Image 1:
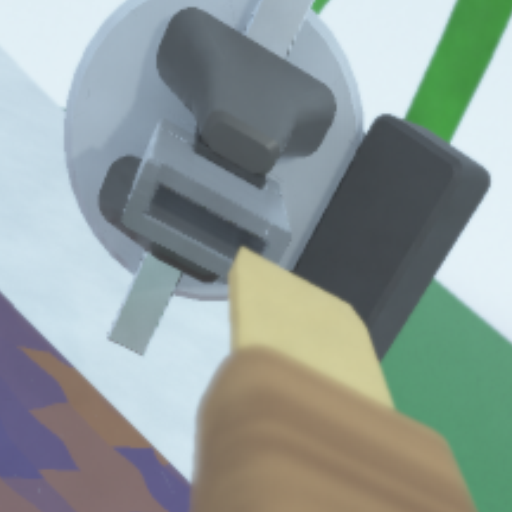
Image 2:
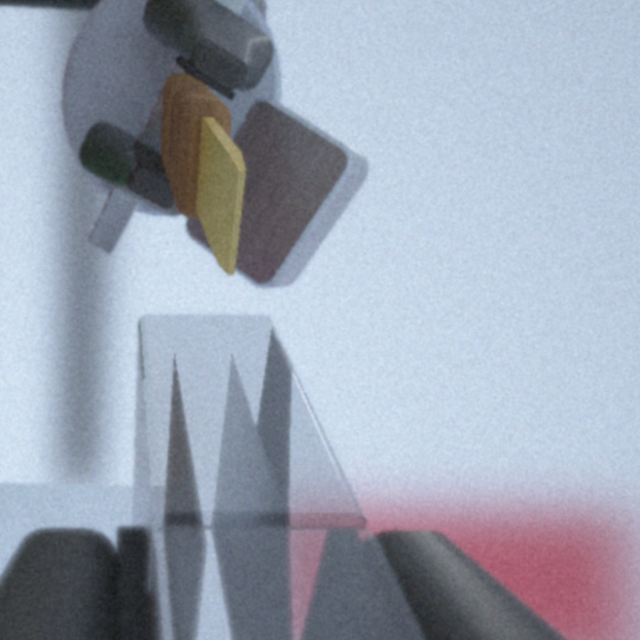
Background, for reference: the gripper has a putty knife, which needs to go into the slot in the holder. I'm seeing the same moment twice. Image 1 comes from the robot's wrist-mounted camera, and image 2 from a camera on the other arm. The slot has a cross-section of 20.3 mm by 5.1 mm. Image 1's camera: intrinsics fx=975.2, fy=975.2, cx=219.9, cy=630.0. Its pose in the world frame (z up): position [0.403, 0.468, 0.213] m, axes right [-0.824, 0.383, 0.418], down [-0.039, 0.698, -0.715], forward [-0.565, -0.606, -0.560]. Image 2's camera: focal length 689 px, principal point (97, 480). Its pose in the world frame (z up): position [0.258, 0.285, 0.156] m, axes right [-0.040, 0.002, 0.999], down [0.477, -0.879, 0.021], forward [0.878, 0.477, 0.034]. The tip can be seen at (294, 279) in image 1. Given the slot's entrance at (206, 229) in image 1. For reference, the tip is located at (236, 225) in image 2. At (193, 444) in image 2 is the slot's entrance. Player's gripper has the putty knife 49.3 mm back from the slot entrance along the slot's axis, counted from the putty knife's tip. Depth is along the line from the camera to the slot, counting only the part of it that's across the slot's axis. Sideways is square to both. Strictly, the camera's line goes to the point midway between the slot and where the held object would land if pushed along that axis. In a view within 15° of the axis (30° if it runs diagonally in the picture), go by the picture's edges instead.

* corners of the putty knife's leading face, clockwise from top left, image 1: (241, 246), (349, 304), (345, 311), (237, 254)
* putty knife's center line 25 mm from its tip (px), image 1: (308, 351)
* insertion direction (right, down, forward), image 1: [0.00, -0.59, 0.81]
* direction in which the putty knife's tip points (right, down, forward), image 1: [0.01, -0.59, 0.81]
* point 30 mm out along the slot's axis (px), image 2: (172, 323)
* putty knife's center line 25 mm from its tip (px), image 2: (215, 186)
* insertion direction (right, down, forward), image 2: [-0.02, 0.58, -0.81]
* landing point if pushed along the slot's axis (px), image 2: (314, 377)
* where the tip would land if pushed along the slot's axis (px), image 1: (275, 191)
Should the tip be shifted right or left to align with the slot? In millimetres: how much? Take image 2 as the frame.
13 mm left
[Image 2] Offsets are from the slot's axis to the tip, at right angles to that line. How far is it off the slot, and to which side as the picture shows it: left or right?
13 mm to the right
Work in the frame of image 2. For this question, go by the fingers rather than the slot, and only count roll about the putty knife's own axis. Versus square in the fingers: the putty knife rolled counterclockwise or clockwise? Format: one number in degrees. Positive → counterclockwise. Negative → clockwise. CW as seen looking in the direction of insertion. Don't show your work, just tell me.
-28
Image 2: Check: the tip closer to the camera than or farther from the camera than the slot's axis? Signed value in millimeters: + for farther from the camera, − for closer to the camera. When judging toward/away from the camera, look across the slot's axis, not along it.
-3
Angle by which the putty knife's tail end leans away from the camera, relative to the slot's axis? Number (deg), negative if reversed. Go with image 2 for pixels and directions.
0
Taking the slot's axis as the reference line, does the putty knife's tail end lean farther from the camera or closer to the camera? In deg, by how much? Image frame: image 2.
0°
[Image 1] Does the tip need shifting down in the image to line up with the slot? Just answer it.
yes
